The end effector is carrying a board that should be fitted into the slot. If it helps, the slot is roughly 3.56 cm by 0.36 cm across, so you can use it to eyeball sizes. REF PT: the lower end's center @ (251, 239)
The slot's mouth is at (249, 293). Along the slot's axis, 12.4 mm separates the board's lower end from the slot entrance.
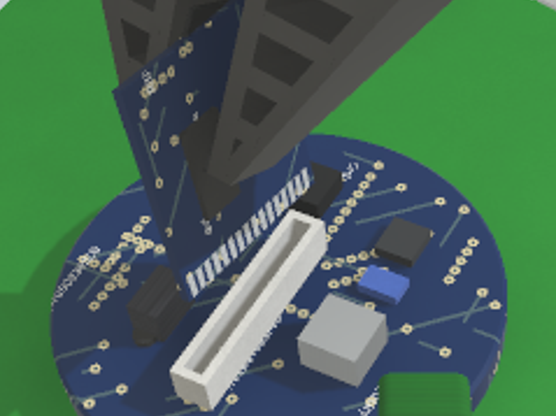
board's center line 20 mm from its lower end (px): (220, 127)
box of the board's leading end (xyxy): [182, 181, 315, 303]
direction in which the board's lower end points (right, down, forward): [0.15, 0.70, 0.70]
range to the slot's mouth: 21.5 cm
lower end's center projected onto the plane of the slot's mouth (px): (261, 290)
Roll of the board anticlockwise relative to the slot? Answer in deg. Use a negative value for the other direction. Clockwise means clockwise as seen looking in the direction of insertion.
-3.4
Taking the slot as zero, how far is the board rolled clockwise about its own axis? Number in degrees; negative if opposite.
3.4
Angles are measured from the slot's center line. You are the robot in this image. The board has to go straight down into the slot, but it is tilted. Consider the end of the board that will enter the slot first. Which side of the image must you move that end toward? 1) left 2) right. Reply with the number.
1
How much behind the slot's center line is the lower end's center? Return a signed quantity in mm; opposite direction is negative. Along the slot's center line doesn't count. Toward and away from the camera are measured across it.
0.2
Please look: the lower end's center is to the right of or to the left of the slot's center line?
right
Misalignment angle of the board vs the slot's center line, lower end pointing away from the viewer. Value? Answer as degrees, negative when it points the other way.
-13.6
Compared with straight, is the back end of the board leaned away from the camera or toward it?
Away from the camera
